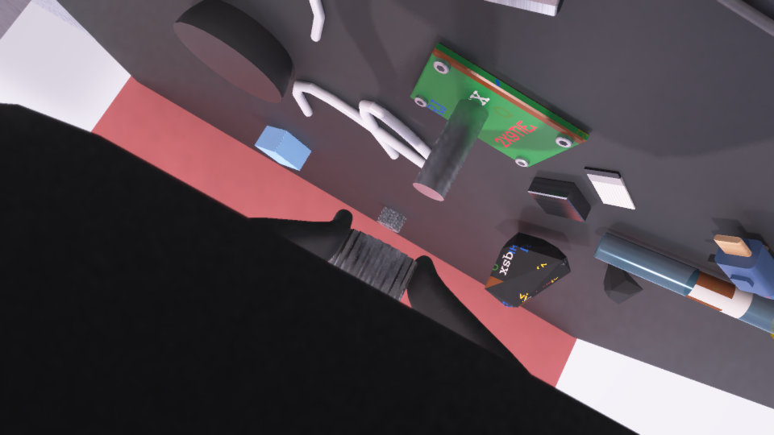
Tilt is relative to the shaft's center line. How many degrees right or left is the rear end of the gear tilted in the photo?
2° right.
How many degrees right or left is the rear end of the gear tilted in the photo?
2° right.
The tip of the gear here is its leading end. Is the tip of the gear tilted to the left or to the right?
The tip is tilted to the left.
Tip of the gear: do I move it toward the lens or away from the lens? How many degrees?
Toward the lens, 2°
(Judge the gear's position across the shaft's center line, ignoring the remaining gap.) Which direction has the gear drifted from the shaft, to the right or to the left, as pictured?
It has drifted to the left.
